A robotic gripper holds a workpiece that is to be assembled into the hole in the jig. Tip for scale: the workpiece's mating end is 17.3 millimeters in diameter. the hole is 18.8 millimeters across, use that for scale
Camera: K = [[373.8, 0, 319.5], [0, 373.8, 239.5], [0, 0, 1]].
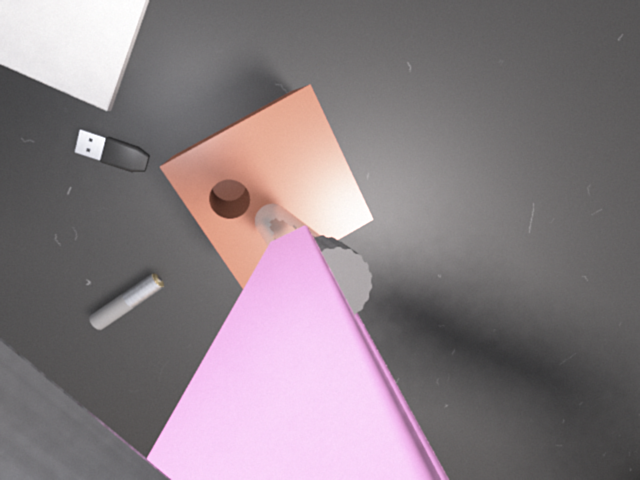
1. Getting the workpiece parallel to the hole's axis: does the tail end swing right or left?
left
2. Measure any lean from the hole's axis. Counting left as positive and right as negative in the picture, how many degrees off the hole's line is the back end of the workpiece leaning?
-3°
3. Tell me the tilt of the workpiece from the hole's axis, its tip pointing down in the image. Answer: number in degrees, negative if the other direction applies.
4
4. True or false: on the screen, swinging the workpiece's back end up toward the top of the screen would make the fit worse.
True
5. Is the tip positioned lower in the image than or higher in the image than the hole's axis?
lower
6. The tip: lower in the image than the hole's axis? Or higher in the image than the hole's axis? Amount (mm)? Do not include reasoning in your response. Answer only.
11.4 mm lower
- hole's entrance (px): (229, 199)
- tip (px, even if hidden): (272, 220)
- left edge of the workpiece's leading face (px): (256, 222)
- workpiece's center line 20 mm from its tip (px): (280, 229)
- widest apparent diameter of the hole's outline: 41 px
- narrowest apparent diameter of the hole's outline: 39 px
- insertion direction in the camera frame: [-0.24, -0.31, 0.92]
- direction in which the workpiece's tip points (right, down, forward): [-0.29, -0.23, 0.93]
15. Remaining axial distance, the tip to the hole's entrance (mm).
Can't tell exactly from nearly end-on: about 0 to 7 mm. A look from the side would help.
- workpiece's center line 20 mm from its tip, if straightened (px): (277, 232)
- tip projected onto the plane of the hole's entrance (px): (272, 220)
